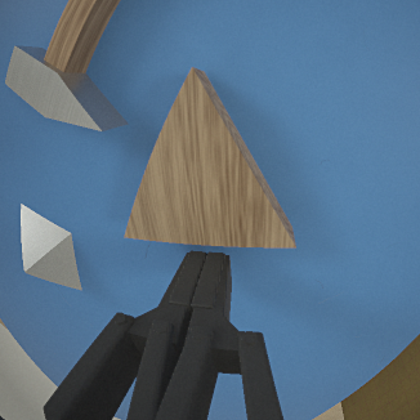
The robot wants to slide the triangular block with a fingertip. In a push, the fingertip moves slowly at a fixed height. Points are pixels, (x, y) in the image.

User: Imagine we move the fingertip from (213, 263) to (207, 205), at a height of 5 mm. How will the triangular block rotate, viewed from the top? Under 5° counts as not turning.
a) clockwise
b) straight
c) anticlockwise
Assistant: b
